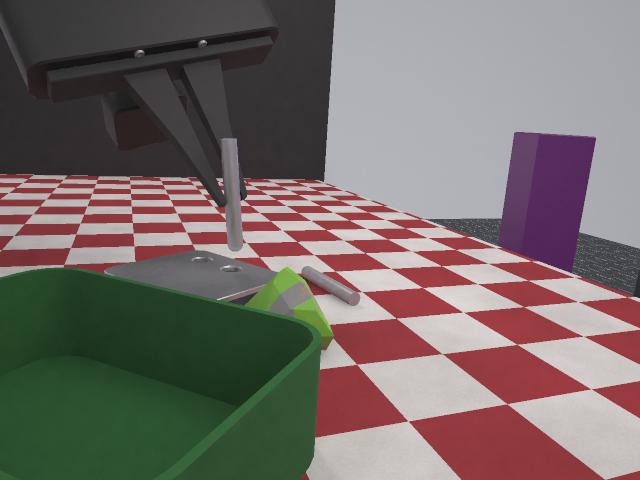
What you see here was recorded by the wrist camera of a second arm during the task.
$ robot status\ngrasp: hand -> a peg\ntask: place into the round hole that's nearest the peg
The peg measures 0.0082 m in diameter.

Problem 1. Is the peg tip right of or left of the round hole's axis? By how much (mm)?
2.0 mm right
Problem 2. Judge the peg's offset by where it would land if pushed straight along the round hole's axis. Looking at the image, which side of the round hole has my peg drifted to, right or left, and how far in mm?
Right, 2.0 mm
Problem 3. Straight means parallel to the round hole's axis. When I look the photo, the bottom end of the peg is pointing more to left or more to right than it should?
right
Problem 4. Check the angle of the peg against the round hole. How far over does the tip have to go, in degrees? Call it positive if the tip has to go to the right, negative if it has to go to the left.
-5°
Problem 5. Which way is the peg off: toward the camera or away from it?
Toward the camera, 3.3 mm.
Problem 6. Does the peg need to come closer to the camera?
No.
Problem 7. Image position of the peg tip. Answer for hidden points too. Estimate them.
(235, 251)
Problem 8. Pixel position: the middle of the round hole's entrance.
(231, 268)
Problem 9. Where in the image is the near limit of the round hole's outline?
(231, 271)
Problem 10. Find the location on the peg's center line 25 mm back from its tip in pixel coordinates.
(232, 204)
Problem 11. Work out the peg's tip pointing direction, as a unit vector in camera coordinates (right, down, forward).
[0.02, 0.97, 0.25]
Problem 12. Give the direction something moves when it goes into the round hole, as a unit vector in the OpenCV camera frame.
[-0.06, 0.97, 0.23]
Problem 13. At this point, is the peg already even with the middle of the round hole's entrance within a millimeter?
no
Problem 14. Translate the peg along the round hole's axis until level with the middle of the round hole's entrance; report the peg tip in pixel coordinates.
(235, 270)
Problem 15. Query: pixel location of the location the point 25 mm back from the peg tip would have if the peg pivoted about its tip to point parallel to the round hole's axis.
(236, 204)
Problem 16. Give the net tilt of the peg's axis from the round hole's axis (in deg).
5
